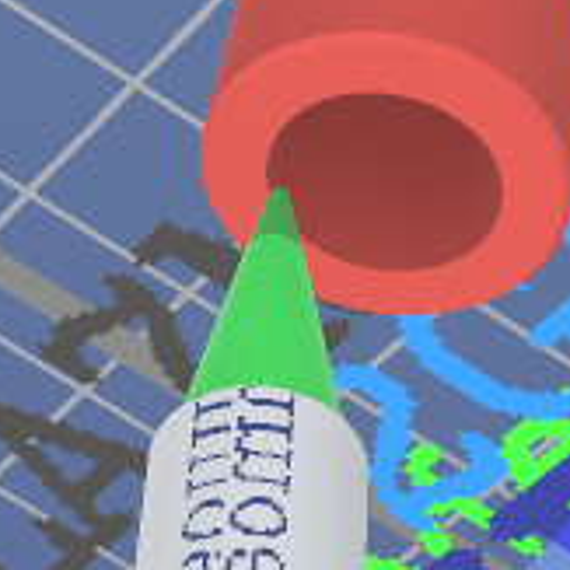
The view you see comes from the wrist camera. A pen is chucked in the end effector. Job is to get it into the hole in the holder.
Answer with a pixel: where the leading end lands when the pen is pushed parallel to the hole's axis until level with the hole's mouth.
(283, 176)
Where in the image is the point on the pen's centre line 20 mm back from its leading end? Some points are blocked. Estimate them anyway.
(253, 526)
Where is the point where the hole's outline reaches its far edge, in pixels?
(365, 267)
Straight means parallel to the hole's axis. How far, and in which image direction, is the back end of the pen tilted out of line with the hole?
6° to the right
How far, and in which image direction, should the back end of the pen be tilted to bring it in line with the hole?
6° to the left
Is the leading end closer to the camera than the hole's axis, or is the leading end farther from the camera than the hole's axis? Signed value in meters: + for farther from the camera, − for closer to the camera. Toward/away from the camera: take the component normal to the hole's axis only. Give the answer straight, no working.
0.0009
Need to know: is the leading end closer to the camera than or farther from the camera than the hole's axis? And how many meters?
farther, 0.0009 m
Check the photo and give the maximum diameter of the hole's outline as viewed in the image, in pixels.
239 px
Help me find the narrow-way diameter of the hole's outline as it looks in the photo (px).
174 px
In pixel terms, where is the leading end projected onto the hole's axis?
(380, 202)
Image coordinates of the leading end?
(278, 195)
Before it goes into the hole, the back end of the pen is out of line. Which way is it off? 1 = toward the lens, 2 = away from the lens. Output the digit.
1
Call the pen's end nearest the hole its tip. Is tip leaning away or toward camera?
away
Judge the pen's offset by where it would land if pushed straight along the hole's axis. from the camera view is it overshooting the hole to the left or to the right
to the left
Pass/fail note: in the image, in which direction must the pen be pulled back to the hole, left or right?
Right
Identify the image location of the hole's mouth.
(384, 183)
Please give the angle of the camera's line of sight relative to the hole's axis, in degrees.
44°
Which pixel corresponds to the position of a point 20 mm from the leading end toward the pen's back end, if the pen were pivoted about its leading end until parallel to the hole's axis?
(201, 537)
